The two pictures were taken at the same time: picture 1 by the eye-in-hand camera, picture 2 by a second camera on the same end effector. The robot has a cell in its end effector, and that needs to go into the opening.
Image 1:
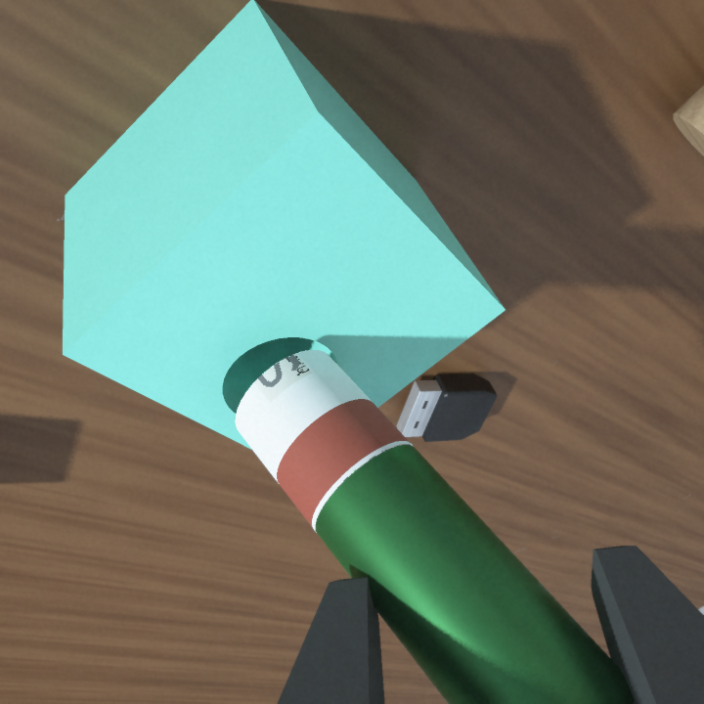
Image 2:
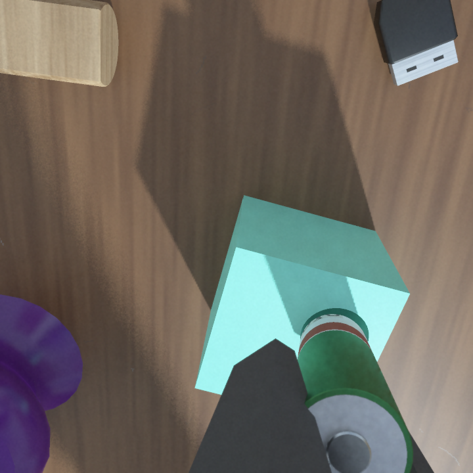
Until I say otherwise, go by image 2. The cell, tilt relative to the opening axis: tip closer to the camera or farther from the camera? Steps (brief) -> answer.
If it were straight, the cell would be seen about 37° from end-on
It's seen about 14° from end-on
Its rear end leans 37 - 14 = 23° closer to the camera, so its tip points farther from the camera
Answer: Farther
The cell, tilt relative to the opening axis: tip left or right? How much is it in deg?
1 degree right
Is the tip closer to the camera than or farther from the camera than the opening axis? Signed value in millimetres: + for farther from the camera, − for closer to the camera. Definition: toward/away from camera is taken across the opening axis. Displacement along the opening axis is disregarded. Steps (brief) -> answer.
Image 2: tip at (333,347), opening at (334,337)
Image 1: tip at (284,393), opening at (282,382)
Let g be the gap along the axis, d the offset away from image 2's camera, and s the offset to the right in image 2
s ≈ -1.0 mm
In image 2 it looks 2.9 mm out along the axis: 0.59 g + 0.81 d = 2.9
In image 1 it looks 2.1 mm out along the axis: 0.72 g - 0.34 d + 0.6 s = 2.1
Solving: g = 4.0 mm, d = 0.6 mm
Answer: 0.6
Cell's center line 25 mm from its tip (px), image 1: (371,496)
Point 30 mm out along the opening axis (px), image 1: (322,517)
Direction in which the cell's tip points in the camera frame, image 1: [-0.61, -0.64, 0.48]
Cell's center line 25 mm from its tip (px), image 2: (336,370)
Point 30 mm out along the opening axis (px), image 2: (349,404)
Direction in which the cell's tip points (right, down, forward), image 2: [0.17, -0.02, 0.99]
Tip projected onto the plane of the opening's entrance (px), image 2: (331,339)
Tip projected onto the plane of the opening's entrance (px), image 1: (280,378)
